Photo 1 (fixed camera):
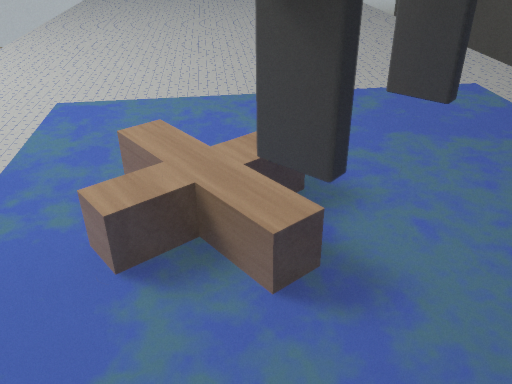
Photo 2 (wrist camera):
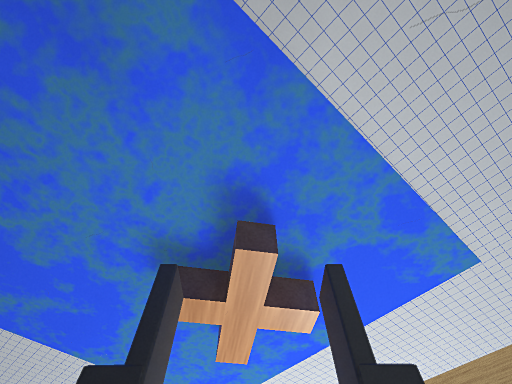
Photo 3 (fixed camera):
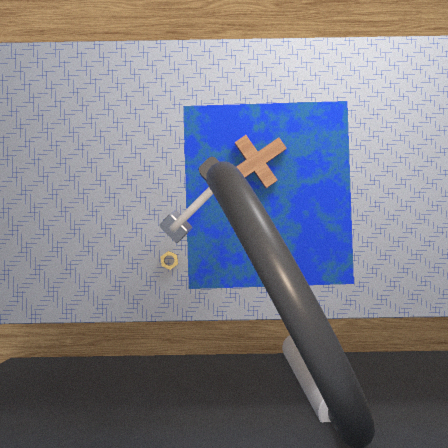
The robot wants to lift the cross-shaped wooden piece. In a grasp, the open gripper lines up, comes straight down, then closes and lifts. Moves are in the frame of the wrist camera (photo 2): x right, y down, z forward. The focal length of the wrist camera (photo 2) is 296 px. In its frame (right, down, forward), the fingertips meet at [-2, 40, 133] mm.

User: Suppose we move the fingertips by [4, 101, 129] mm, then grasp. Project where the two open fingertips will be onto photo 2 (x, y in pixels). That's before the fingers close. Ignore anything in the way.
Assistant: [222, 351] and [293, 351]

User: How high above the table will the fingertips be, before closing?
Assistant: 14 mm

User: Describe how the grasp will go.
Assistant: A finger hits the cross-shaped wooden piece on the way in.
